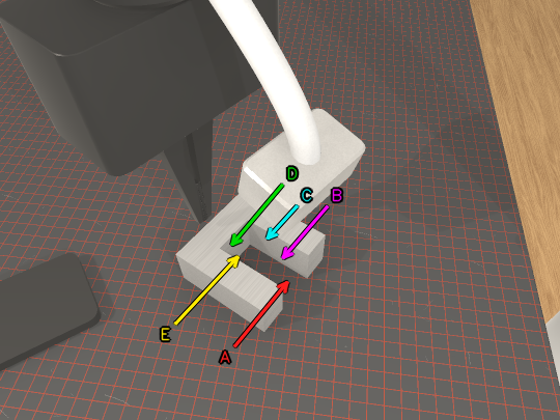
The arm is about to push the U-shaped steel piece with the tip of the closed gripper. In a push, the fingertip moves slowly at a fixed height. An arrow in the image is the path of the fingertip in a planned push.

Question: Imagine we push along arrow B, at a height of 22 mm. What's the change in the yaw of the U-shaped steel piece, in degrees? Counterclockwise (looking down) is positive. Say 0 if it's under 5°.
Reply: -24
